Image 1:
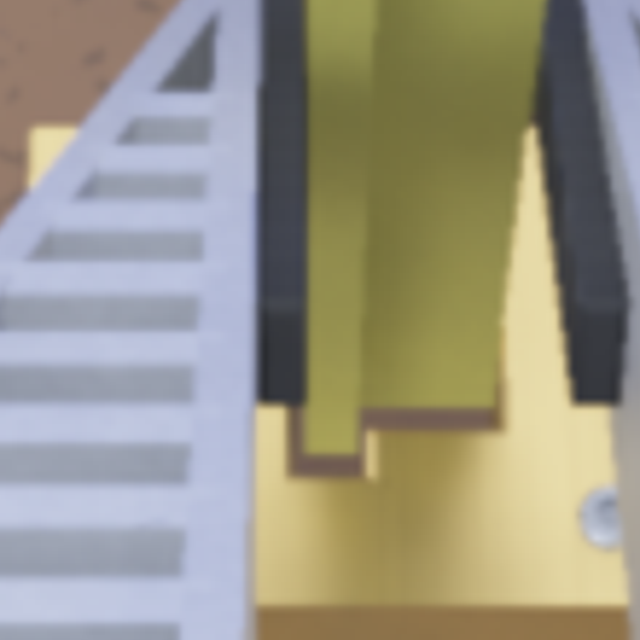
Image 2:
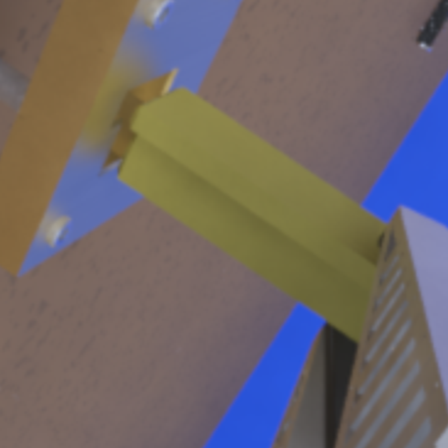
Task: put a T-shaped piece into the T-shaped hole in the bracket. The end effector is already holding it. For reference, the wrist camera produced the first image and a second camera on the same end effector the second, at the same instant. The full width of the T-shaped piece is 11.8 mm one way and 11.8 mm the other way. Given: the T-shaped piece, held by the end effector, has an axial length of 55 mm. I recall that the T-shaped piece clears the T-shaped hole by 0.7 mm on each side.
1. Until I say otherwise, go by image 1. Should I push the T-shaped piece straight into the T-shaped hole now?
Yes. It's lined up and straight, so push it straight in.
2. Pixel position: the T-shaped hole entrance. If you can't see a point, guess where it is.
(396, 379)
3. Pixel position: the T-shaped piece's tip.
(397, 375)
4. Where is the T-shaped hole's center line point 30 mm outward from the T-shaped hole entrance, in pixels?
(413, 119)
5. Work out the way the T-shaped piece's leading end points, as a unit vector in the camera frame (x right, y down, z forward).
[0.00, 0.56, 0.83]
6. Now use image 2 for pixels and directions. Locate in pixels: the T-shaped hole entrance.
(132, 125)
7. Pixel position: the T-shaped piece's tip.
(139, 131)
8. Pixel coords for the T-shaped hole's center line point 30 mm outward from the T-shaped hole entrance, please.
(327, 257)
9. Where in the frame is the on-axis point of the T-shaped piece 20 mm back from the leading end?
(269, 219)
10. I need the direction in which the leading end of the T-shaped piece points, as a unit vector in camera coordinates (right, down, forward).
[-0.82, -0.56, 0.06]
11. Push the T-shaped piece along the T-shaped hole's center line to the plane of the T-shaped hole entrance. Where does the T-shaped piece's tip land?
(131, 125)
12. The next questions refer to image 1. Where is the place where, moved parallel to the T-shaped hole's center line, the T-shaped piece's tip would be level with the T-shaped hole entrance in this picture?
(396, 384)
